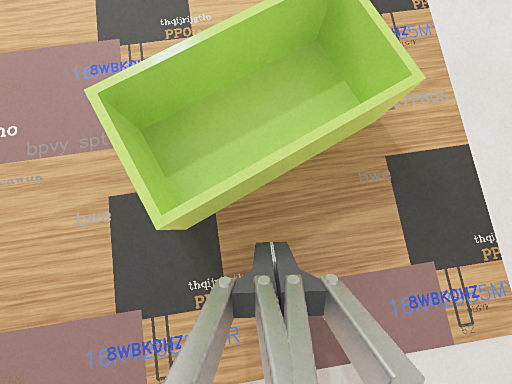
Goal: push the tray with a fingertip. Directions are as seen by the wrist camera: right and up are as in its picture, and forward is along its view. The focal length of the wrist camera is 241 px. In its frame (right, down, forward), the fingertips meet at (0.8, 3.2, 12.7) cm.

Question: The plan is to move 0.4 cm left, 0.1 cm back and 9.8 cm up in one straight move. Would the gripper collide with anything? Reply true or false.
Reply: true
